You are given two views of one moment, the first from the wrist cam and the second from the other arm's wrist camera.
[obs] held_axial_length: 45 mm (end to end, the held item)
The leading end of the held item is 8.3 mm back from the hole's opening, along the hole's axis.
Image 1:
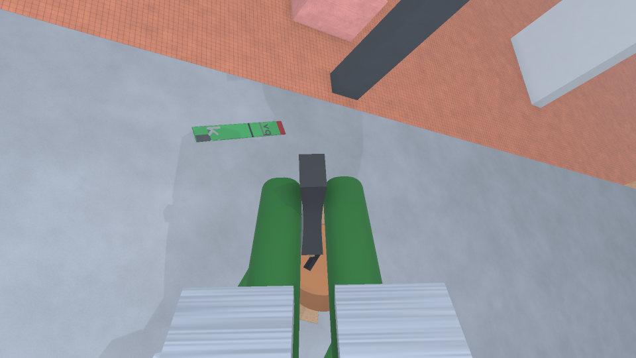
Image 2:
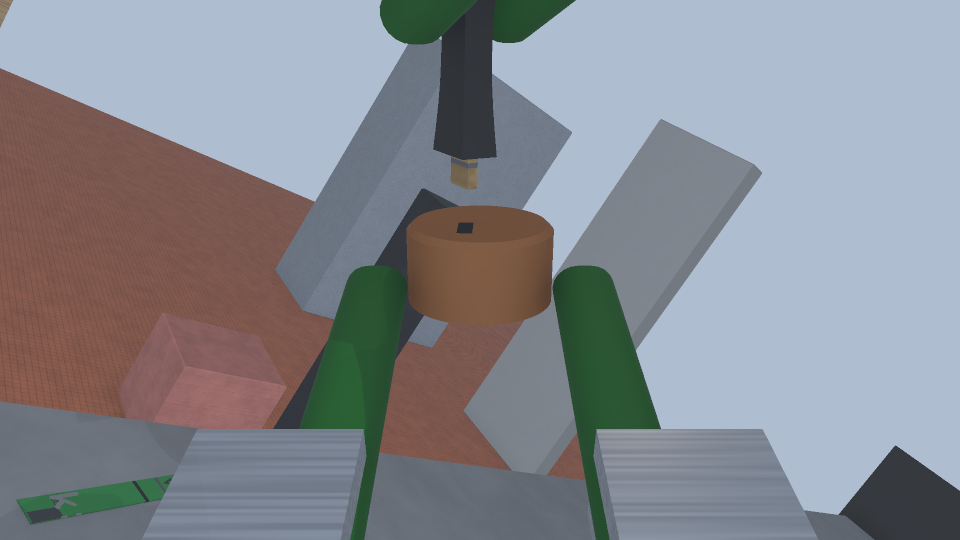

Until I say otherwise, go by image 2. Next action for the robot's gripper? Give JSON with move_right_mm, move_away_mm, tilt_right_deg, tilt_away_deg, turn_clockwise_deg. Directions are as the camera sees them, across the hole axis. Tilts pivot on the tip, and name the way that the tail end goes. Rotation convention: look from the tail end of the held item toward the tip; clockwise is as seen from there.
{"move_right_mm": 0.3, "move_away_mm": -0.4, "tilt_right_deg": -1, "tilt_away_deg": 0, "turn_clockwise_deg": 32}
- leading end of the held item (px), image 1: (311,248)
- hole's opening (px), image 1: (311,260)
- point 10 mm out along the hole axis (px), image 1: (311,247)
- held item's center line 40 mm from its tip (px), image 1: (312,180)
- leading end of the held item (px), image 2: (463,185)
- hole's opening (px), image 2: (465,227)
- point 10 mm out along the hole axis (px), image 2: (465,177)
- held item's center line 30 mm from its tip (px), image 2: (466,20)
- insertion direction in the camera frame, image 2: [0.00, 0.94, 0.34]
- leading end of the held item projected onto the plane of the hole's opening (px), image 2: (463,227)
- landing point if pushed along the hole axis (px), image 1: (311,259)

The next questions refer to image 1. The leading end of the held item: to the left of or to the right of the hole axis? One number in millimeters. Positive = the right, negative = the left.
-0.1

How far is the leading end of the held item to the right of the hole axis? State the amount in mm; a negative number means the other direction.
-0.1

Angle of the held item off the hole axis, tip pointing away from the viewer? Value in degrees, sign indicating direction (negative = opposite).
0.7
